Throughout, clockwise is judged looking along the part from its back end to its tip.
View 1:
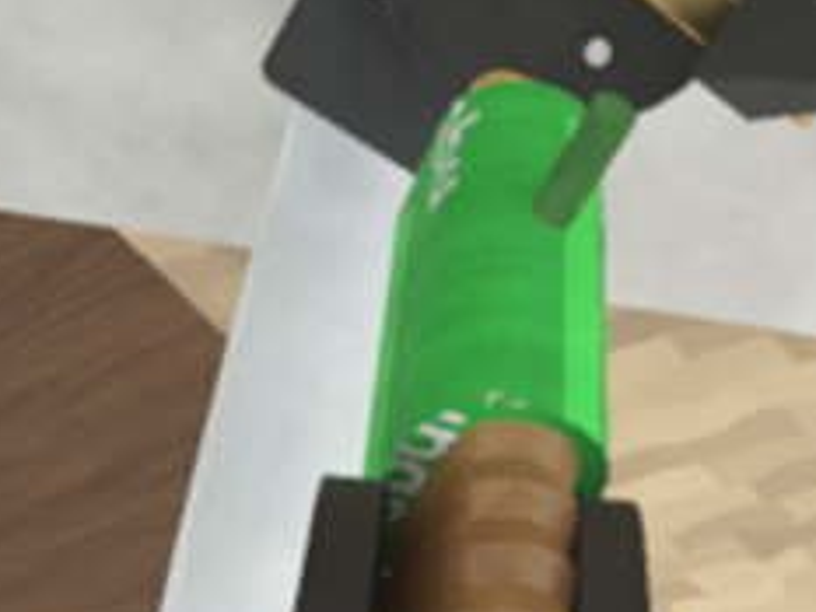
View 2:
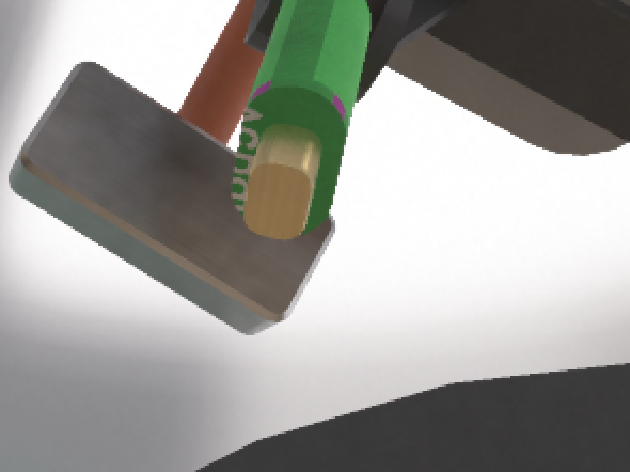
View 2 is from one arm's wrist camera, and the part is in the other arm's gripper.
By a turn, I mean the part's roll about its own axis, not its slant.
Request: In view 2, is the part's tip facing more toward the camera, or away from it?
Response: Toward
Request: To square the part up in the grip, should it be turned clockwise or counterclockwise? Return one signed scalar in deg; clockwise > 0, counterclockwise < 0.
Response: -19
